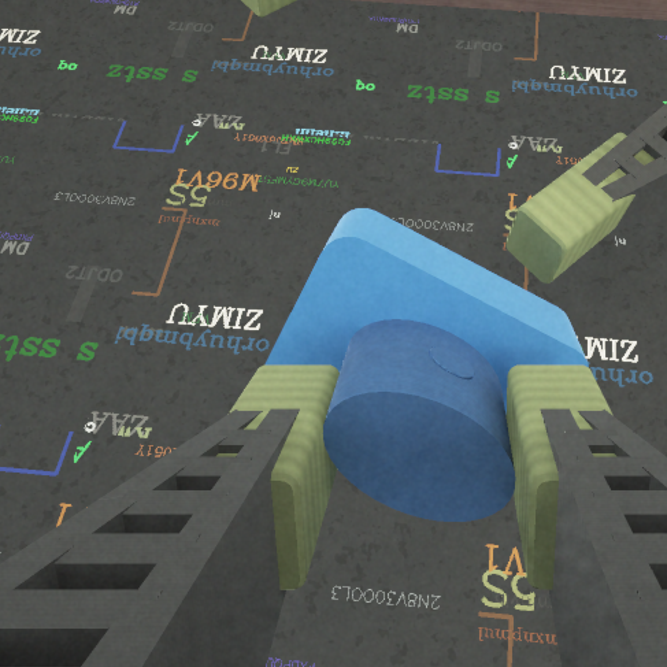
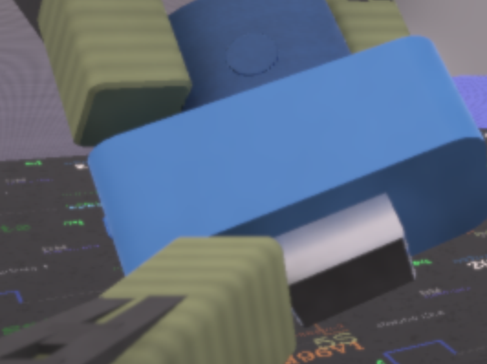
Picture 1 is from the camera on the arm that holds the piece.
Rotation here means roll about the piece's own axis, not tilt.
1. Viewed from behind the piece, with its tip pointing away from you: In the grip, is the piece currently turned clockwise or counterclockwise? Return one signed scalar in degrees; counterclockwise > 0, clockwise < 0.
-29

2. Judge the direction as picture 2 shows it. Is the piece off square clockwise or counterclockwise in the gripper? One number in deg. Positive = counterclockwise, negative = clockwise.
29
